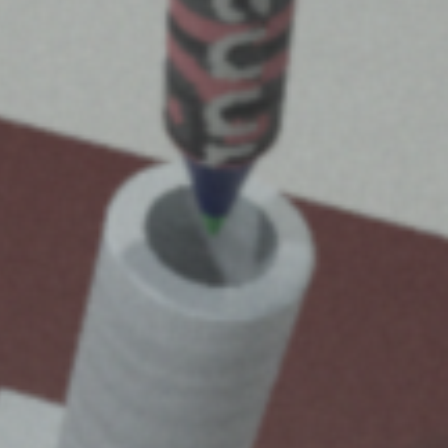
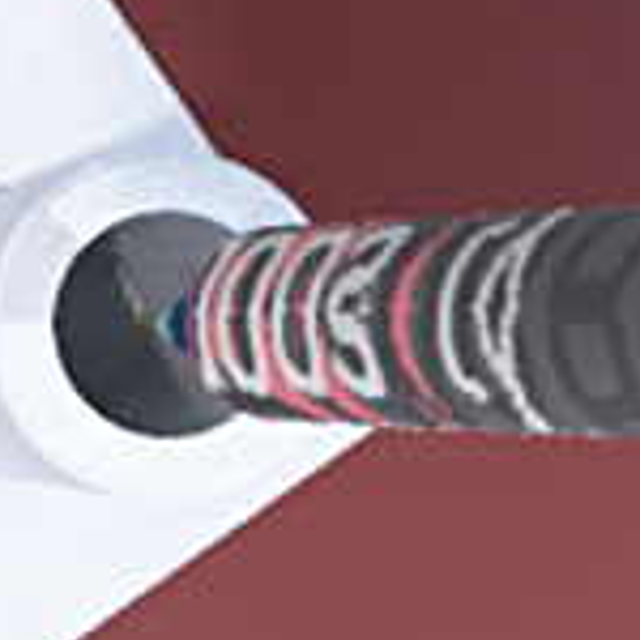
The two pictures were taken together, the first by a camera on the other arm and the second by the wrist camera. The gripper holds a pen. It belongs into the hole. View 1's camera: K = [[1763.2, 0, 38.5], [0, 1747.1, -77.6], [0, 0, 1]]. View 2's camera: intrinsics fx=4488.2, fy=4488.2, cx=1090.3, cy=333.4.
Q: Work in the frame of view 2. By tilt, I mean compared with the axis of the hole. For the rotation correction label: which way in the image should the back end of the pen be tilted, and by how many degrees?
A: Left, 11°
